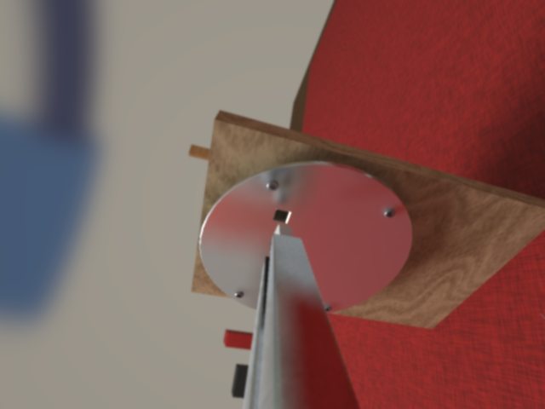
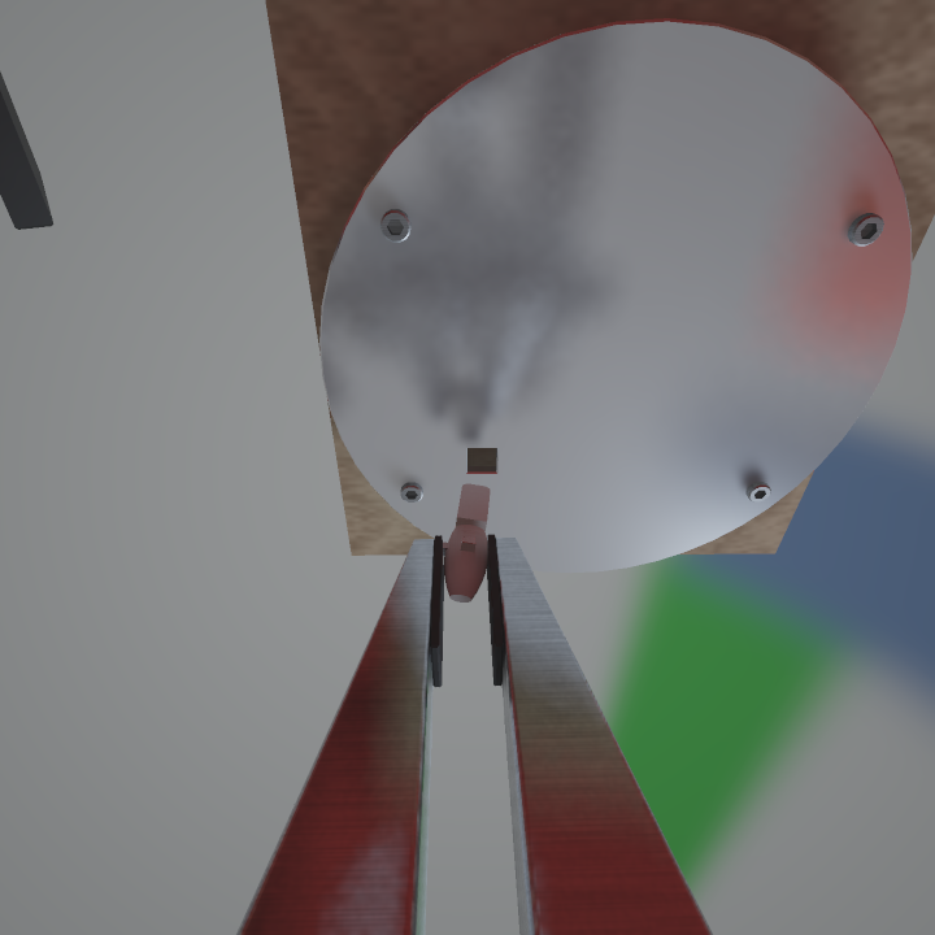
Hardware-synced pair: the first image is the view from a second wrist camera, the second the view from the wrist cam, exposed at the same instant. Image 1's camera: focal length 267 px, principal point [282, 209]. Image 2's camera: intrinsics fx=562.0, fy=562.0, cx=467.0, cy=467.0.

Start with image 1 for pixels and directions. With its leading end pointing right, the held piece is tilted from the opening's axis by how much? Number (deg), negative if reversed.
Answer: -2
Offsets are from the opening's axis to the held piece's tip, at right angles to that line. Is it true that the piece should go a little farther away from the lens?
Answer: Yes
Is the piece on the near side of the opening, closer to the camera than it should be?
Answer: Yes
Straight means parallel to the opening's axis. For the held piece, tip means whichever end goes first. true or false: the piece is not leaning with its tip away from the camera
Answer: false
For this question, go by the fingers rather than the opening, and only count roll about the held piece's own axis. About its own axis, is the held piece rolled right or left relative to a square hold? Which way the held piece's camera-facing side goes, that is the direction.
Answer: Right
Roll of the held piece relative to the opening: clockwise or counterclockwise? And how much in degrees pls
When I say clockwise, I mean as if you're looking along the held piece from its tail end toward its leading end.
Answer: Clockwise, 6 degrees
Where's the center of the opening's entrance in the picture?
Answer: [281, 216]
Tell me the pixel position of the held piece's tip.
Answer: [282, 227]
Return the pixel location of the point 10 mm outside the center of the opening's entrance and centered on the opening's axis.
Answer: [281, 229]
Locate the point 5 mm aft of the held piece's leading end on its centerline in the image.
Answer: [282, 233]
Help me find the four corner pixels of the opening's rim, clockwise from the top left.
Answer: [276, 209], [289, 212], [286, 222], [273, 220]
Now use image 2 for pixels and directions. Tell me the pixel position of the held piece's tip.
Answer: [475, 491]
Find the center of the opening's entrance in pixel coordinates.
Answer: [482, 461]
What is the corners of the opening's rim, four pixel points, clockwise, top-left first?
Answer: [467, 449], [497, 449], [496, 472], [467, 472]
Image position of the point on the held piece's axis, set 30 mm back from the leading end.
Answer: [460, 598]
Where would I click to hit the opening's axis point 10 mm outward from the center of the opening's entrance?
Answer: [484, 487]
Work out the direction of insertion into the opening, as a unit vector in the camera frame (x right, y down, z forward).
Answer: [-0.02, -0.59, 0.81]
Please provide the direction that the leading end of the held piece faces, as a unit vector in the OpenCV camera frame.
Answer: [0.10, -0.59, 0.80]
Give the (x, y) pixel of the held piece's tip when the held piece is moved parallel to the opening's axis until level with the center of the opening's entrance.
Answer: [474, 462]
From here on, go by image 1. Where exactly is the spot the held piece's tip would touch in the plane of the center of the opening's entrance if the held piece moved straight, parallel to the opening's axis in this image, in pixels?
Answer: [282, 213]
